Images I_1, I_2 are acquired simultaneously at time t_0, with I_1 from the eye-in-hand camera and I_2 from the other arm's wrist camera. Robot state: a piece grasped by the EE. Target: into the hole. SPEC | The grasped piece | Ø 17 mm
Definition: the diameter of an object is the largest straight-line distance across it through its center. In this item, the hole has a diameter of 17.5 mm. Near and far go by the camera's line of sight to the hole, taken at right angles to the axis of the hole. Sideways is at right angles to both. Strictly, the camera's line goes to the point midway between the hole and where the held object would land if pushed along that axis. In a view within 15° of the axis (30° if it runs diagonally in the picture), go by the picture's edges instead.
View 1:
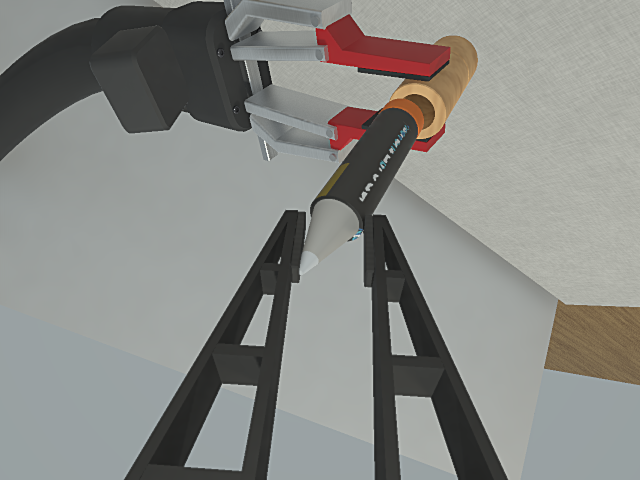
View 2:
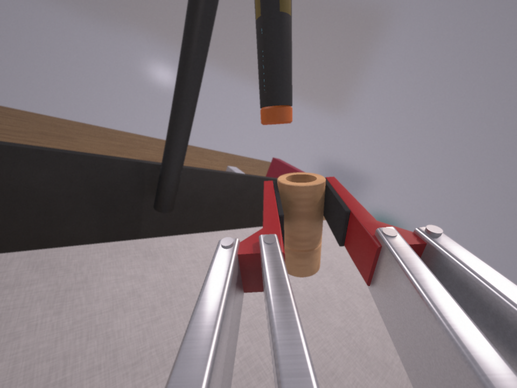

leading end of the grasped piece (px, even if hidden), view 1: (402, 118)
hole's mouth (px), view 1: (415, 112)
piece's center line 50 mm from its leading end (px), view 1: (352, 193)
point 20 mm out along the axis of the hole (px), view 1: (400, 134)
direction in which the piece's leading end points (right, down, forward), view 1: [0.43, -0.65, 0.63]
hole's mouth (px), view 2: (301, 178)
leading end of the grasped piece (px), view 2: (276, 124)
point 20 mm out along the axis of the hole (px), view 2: (301, 142)
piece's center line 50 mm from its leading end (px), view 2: (273, 9)
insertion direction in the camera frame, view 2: [0.06, 0.94, 0.35]
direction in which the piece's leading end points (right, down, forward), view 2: [0.06, 0.95, 0.32]
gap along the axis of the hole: 29.8 mm
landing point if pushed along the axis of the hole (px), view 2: (277, 177)
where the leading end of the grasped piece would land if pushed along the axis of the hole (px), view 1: (426, 85)
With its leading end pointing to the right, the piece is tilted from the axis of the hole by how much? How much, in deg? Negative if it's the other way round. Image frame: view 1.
-1
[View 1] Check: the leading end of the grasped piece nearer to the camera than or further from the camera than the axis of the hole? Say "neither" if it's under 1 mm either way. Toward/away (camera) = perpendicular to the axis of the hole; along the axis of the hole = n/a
nearer
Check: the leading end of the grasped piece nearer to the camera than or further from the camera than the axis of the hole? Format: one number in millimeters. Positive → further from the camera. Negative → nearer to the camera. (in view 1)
-13.3
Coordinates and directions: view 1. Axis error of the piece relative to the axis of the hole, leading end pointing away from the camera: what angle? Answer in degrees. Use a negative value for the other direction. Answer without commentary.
1
